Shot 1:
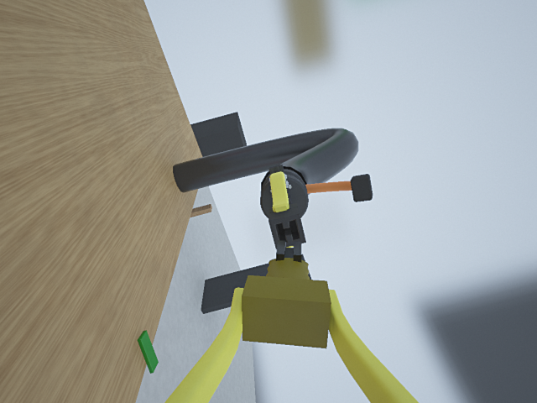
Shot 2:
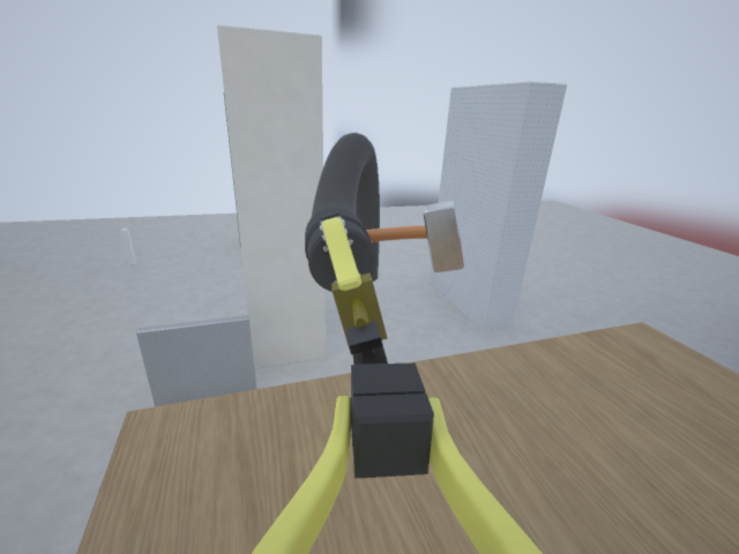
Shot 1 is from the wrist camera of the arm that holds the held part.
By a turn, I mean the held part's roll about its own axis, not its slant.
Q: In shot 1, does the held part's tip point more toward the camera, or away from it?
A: away
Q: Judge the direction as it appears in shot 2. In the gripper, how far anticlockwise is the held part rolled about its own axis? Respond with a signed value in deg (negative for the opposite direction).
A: 0
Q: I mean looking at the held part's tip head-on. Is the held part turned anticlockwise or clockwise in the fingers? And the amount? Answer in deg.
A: 0 degrees
